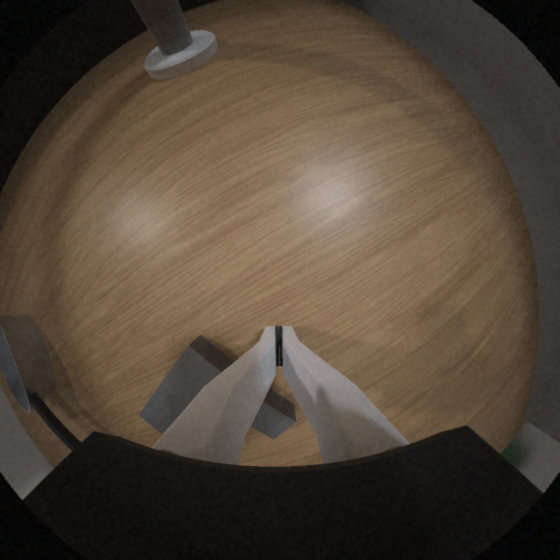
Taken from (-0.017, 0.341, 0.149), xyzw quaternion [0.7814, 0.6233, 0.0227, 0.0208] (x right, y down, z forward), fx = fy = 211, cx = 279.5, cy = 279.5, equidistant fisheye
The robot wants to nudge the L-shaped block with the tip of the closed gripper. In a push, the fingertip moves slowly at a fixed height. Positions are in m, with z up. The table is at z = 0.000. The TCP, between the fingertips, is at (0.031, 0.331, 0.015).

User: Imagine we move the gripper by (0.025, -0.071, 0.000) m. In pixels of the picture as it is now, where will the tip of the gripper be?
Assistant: (196, 385)

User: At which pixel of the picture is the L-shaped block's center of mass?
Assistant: (205, 395)

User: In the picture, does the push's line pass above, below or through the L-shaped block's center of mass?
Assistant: Above it

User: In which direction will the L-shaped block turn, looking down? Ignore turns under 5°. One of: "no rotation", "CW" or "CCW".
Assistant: CCW
